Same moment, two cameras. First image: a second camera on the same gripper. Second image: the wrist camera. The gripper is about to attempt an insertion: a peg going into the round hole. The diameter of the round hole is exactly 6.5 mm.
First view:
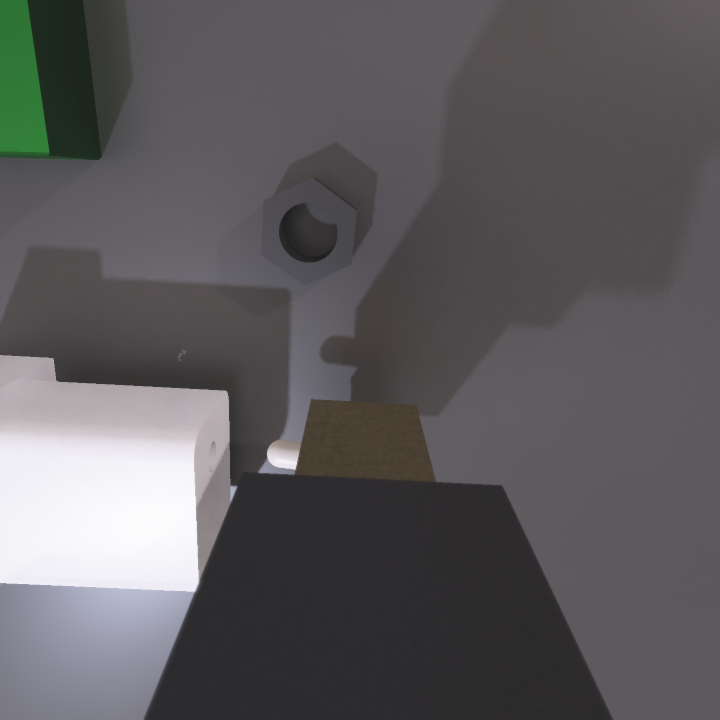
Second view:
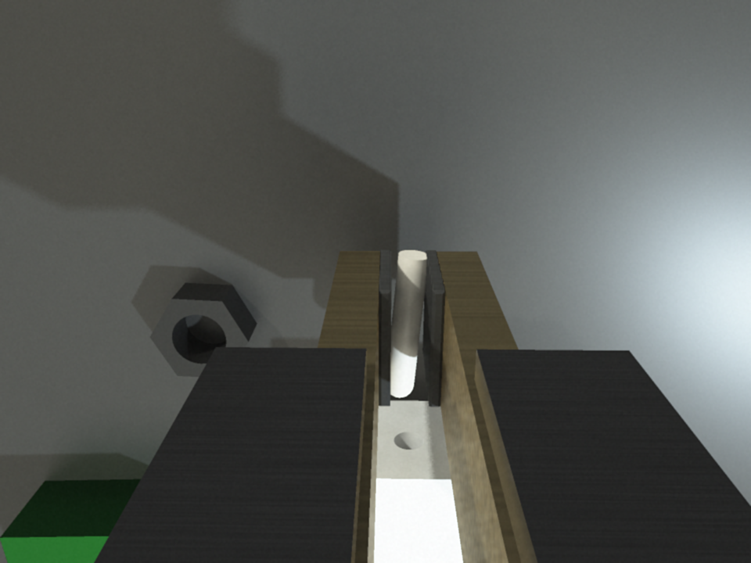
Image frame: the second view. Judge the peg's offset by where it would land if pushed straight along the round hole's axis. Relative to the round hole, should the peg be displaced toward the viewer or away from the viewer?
Away from the viewer
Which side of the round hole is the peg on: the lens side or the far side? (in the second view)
the lens side
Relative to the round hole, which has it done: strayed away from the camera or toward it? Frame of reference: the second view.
toward
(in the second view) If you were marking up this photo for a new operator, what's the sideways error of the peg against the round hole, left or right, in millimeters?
Left, 2 mm
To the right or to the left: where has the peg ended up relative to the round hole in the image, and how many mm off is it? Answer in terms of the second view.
To the left, 2 mm
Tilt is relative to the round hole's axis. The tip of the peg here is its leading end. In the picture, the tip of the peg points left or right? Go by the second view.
left
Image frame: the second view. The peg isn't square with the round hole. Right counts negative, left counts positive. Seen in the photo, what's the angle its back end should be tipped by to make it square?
5°
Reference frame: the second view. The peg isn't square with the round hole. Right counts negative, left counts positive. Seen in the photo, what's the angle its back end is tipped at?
-5°
